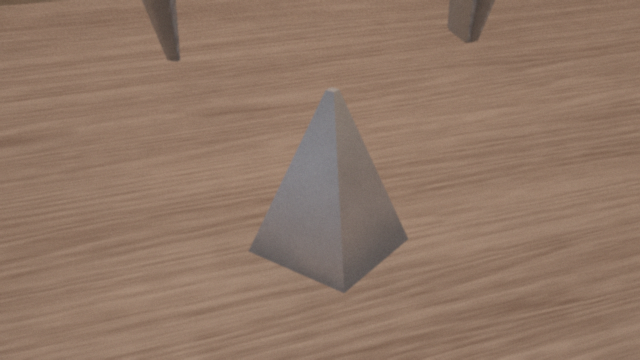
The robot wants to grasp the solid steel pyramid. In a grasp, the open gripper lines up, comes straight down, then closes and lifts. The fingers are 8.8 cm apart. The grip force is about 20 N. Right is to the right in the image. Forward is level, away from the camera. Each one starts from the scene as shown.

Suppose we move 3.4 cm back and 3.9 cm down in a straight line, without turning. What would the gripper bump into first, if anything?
Nothing

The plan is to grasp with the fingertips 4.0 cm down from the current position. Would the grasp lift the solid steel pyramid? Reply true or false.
false

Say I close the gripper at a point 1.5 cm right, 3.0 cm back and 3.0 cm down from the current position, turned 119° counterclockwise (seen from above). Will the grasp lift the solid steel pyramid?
Yes
